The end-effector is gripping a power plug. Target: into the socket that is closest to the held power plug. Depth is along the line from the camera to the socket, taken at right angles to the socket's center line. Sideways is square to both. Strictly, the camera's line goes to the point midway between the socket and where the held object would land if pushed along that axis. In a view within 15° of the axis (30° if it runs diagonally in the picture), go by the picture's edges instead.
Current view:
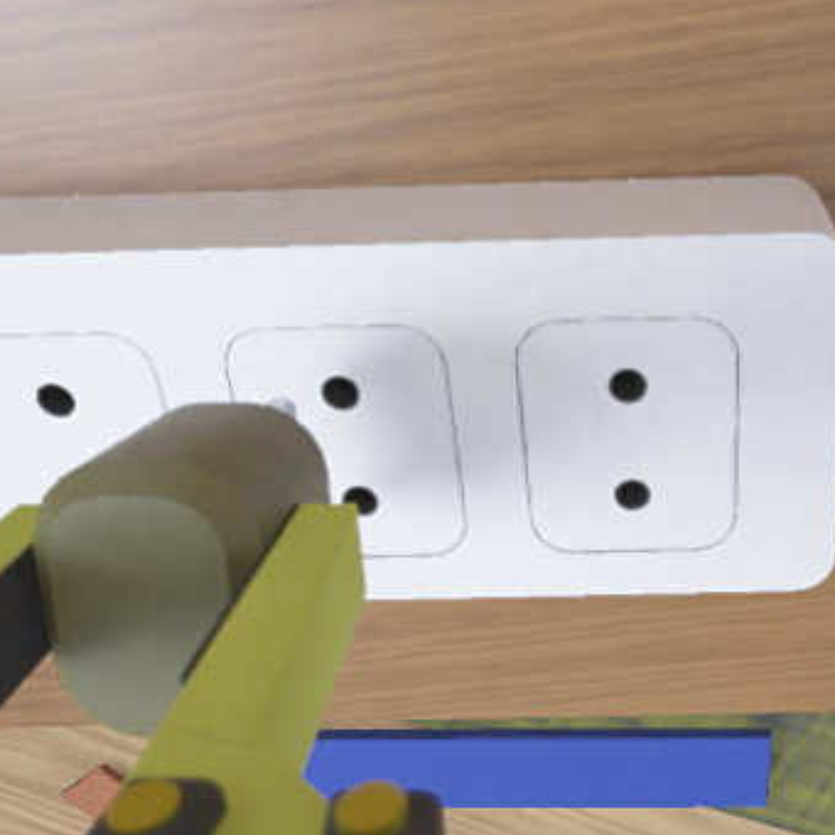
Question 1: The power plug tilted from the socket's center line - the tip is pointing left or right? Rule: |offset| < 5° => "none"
right
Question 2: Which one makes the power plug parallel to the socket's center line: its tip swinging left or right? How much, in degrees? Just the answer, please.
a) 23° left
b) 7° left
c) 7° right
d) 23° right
b
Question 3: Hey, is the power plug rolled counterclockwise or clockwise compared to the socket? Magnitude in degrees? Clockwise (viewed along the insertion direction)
clockwise, 2°
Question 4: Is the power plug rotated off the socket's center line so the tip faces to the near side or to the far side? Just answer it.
far side
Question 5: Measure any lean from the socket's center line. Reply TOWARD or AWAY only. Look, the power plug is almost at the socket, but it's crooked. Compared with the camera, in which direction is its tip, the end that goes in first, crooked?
AWAY
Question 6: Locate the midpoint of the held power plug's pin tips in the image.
[289, 474]
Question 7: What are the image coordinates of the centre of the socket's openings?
[350, 449]
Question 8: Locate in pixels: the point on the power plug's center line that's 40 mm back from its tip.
[156, 604]
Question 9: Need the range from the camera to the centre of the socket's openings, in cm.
16.4 cm
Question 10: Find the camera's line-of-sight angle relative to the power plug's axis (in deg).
28°
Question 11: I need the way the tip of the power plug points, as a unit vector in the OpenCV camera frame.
[0.01, -0.27, 0.96]
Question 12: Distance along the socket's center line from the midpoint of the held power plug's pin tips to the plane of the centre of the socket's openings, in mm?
11.8 mm
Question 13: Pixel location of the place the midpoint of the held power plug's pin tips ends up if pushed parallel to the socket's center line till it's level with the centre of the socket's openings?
[313, 434]
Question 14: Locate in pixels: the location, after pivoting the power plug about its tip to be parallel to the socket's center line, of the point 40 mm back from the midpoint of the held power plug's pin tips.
[173, 670]
